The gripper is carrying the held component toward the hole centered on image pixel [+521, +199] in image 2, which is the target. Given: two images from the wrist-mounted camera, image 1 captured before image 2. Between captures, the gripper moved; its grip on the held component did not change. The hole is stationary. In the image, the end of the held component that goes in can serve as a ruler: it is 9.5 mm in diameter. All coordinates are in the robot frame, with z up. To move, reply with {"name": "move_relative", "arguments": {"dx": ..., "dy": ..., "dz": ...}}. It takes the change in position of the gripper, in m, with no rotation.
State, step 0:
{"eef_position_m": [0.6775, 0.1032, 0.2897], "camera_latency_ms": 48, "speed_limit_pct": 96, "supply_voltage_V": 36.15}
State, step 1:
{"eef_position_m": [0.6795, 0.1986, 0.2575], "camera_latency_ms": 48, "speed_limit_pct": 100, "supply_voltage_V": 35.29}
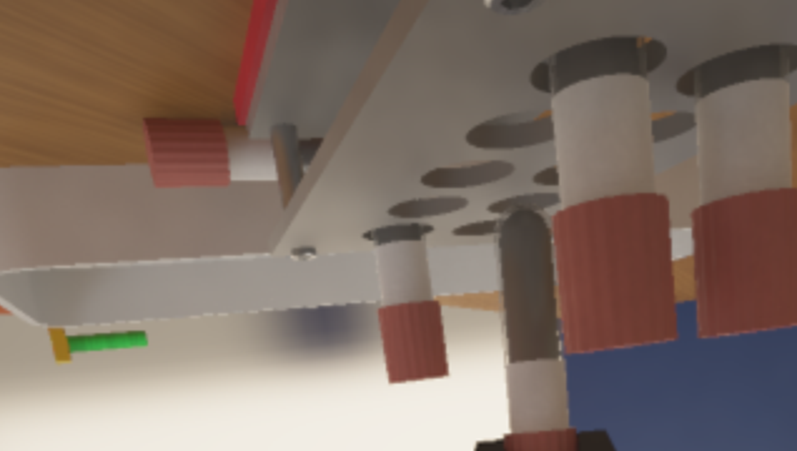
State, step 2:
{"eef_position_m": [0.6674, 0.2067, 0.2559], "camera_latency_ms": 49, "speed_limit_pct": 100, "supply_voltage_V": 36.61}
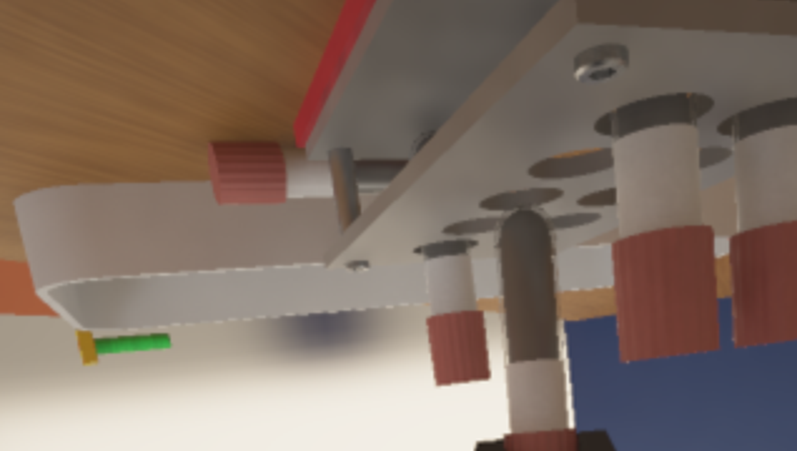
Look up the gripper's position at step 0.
[0.6775, 0.1032, 0.2897]
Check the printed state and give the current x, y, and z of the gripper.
[0.6674, 0.2067, 0.2559]
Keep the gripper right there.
{"name": "move_relative", "arguments": {"dx": 0.0000, "dy": 0.0000, "dz": 0.0000}}
